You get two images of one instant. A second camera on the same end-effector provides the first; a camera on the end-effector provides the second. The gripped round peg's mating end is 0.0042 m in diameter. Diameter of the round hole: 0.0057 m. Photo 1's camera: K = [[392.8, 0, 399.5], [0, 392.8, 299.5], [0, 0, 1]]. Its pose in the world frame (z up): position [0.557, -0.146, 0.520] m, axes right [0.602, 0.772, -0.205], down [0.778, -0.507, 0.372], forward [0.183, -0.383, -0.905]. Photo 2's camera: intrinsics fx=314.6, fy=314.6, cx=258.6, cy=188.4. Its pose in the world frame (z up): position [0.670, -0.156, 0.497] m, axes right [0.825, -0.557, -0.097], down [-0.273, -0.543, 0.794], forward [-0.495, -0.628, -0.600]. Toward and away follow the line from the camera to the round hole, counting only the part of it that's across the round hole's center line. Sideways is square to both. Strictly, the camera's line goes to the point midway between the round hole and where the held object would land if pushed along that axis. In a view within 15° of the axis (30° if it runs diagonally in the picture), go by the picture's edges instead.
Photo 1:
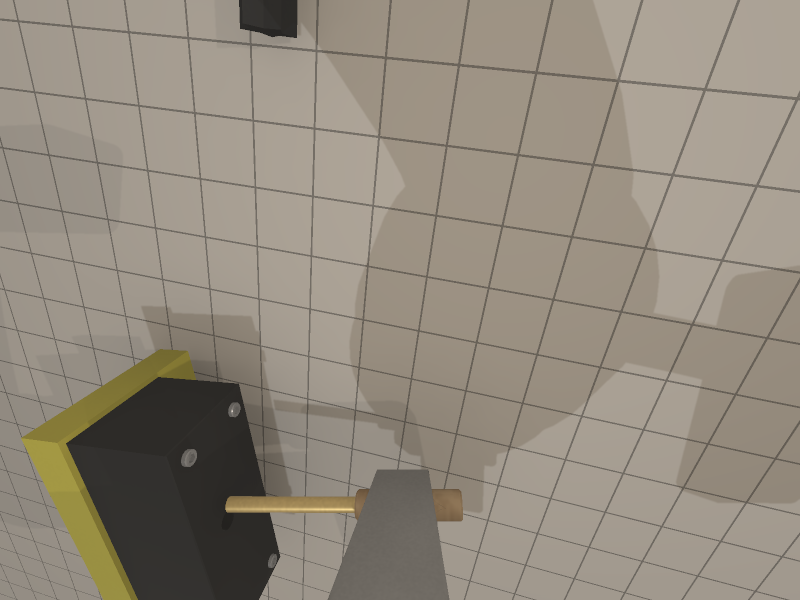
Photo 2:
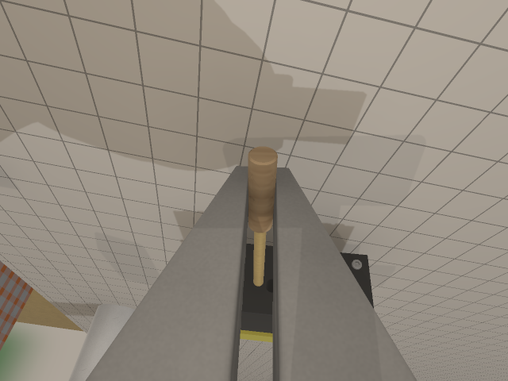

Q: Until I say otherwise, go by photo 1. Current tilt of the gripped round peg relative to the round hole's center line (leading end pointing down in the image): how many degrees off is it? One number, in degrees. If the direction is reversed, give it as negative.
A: 7.2
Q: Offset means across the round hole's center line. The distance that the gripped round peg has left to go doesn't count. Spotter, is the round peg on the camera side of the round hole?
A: Yes
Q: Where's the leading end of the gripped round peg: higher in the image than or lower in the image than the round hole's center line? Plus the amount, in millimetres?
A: Higher, 4.0 mm
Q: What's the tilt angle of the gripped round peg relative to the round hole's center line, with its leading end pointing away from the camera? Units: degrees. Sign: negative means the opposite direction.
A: -4.6
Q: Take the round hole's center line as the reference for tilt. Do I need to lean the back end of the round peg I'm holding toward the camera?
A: Yes.
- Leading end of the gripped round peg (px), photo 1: [229, 504]
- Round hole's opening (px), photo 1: [227, 519]
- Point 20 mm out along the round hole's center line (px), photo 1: [289, 530]
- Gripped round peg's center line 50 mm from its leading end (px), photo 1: [399, 504]
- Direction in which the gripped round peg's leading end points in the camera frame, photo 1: [-1.00, 0.04, 0.08]
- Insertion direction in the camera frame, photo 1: [-0.98, -0.03, 0.21]
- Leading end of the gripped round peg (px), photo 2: [258, 281]
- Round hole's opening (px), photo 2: [272, 285]
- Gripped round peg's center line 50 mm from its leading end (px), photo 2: [261, 199]
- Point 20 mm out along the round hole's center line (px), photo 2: [274, 266]
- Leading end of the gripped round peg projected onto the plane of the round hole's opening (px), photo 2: [258, 282]
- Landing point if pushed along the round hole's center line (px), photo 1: [224, 503]
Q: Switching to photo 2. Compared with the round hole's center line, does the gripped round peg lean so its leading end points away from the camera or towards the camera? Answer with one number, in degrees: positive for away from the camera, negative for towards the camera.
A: -8.5
